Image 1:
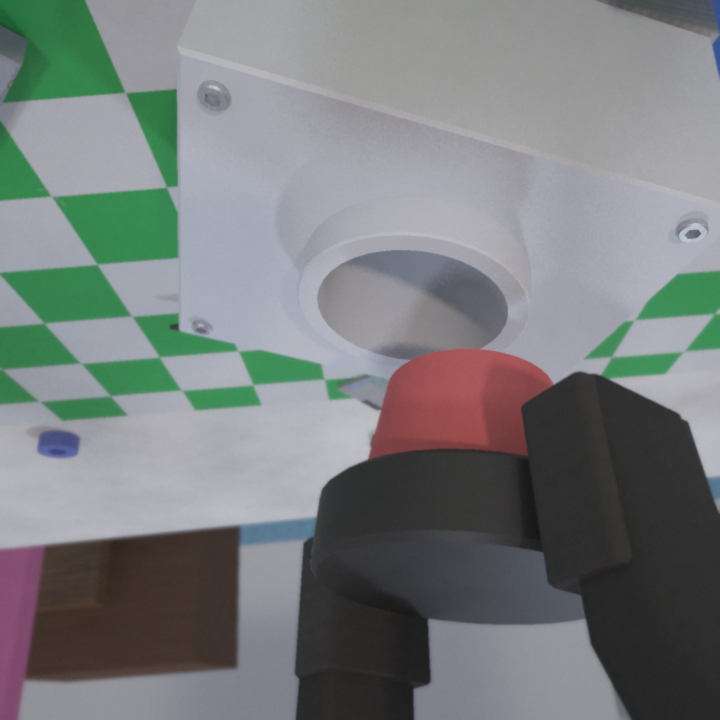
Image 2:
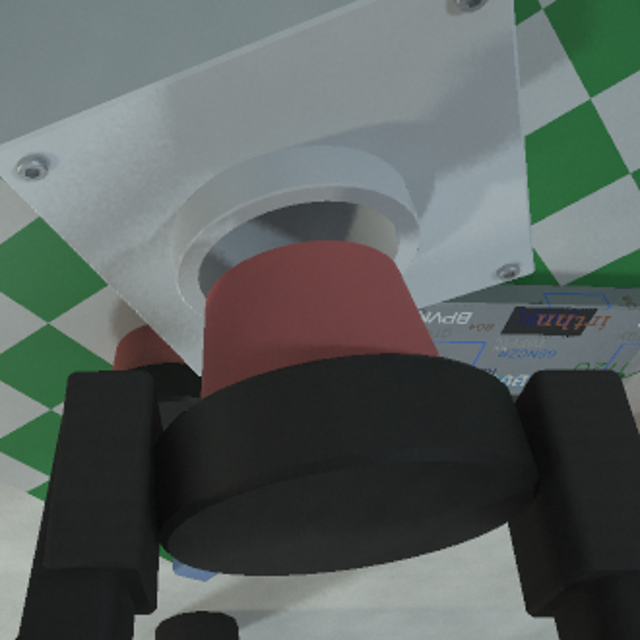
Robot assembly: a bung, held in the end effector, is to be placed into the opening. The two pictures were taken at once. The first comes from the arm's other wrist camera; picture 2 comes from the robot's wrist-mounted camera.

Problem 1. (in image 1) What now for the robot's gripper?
Swing the bung's back end 2° farther from the camera, pivoting on its leading end. Move the bung 11.5 mm left and 4.7 mm closer to the camera. Then push it straight in.
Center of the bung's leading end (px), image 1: (469, 394)
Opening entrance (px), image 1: (410, 311)
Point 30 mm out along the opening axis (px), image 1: (393, 466)
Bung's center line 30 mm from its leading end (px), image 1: (465, 566)
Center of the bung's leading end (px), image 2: (302, 298)
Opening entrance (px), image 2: (298, 265)
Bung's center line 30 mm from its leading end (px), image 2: (342, 500)
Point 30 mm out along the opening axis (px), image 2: (341, 431)
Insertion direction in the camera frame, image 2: [-0.15, -0.81, 0.57]
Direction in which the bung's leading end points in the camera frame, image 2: [-0.10, -0.82, 0.57]
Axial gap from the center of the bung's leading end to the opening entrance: 13.4 mm
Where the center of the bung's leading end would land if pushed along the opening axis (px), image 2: (284, 225)
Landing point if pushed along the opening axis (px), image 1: (472, 330)
